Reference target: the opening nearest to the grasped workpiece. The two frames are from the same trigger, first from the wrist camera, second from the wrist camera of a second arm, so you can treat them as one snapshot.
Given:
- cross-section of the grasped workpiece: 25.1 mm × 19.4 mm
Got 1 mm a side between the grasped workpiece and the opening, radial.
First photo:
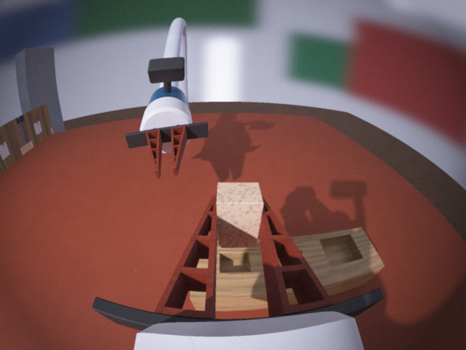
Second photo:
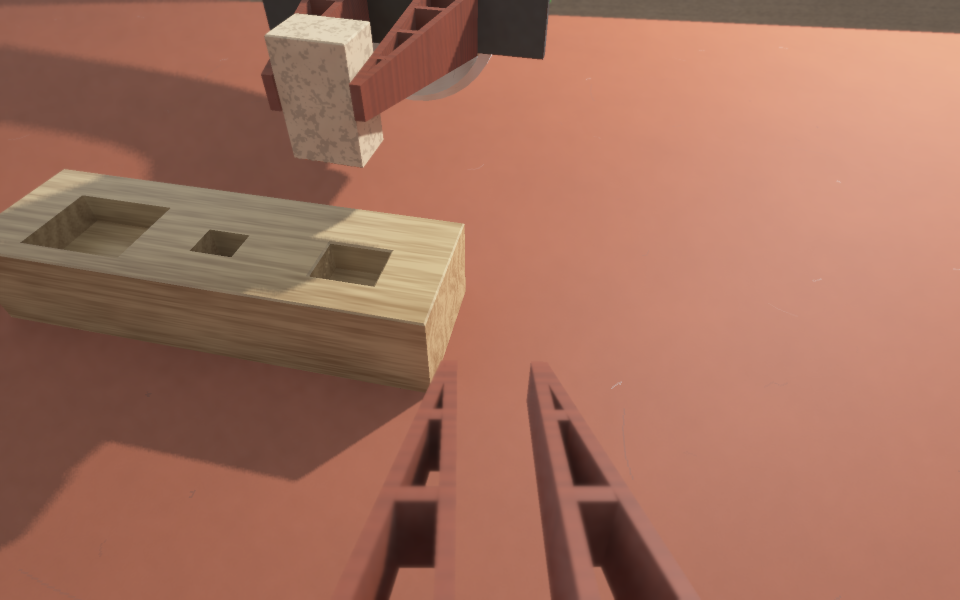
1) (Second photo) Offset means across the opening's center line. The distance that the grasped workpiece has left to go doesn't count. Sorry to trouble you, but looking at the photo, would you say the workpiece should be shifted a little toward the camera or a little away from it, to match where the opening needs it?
toward

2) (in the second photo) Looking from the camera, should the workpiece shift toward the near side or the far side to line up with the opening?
Near side

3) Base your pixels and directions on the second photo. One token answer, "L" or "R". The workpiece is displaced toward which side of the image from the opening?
R

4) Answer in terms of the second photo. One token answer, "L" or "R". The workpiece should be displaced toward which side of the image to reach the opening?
L

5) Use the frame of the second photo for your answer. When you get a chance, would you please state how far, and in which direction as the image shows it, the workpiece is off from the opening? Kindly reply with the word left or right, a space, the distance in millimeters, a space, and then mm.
right 4.3 mm
